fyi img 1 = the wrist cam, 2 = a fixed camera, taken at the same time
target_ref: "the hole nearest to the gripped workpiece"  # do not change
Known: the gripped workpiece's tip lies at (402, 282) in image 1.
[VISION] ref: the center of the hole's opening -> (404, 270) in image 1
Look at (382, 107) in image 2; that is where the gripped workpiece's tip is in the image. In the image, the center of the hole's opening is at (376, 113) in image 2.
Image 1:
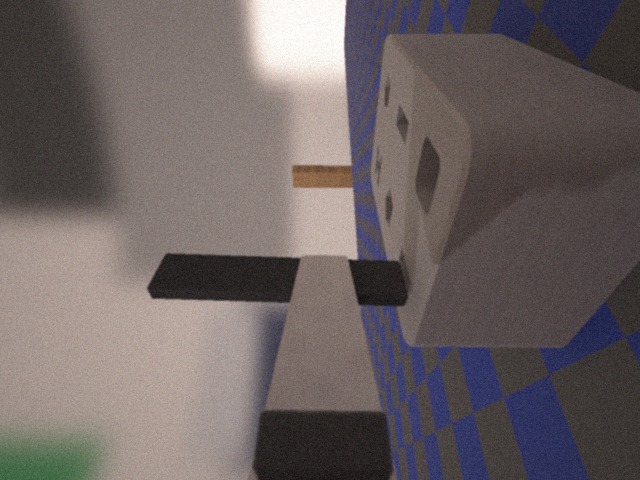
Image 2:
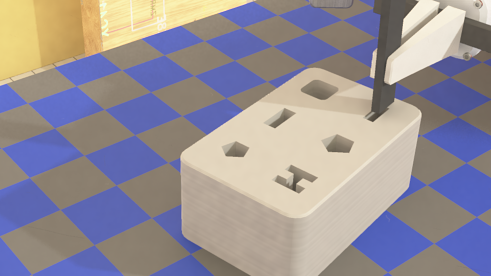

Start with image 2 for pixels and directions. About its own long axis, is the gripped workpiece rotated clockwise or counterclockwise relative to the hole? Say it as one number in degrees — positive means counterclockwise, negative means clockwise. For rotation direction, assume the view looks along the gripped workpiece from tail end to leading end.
0

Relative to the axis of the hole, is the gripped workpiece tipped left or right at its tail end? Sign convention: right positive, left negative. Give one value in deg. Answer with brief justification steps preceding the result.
Leading end at (382, 107)
50 mm back along its center line: (391, 21)
If it were straight, that would be at (395, 22)
The difference has a component of 3.4 px left
At about 2.05 px/mm, that's 3.4 / 2.05 = 1.7 mm
Its tail end leans asin(1.7 / 50) = 2° that way, so its leading end points right
Final answer: -2

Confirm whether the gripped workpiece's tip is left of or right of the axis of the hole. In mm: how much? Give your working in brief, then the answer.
Leading end at (382, 107), hole at (376, 113)
Gap along the axis ≈ 1.3 mm
Pushed straight in, it lands at (382, 109)
Its miss has a component of 5.5 px right
Scale that way ≈ 1.92 px/mm
Offset = 5.5 / 1.92 = 2.9 mm
Final answer: 2.9 mm right

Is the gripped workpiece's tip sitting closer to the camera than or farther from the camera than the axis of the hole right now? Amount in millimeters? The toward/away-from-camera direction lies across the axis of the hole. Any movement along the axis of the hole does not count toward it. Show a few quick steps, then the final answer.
Image 2: leading end at (382, 107), hole at (376, 113)
Image 1: leading end at (402, 282), hole at (404, 270)
Let g be the gap along the axis, d the offset away from image 2's camera, and s the offset to the right in image 2
s ≈ 2.9 mm
In image 2 it looks 3.4 mm out along the axis: 0.84 g + 0.54 d = 3.4
In image 1 it looks 0.5 mm out along the axis: 0.97 g - 0.22 d + 0.08 s = 0.5
Solving: g = 1.3 mm, d = 4.3 mm
Final answer: 4.3 mm farther
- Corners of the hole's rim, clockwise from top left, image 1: (401, 246), (411, 282), (407, 295), (398, 259)
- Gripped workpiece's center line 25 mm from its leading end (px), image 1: (326, 280)
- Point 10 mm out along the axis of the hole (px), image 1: (374, 269)
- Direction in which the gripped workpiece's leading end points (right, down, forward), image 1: [1.00, 0.03, 0.01]
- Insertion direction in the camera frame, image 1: [1.00, 0.01, -0.01]
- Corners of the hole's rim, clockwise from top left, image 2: (362, 117), (379, 104), (389, 108), (372, 122)
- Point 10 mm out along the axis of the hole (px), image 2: (378, 97)
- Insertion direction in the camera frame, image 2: [-0.03, 0.82, 0.57]
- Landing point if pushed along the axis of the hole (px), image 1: (407, 282)
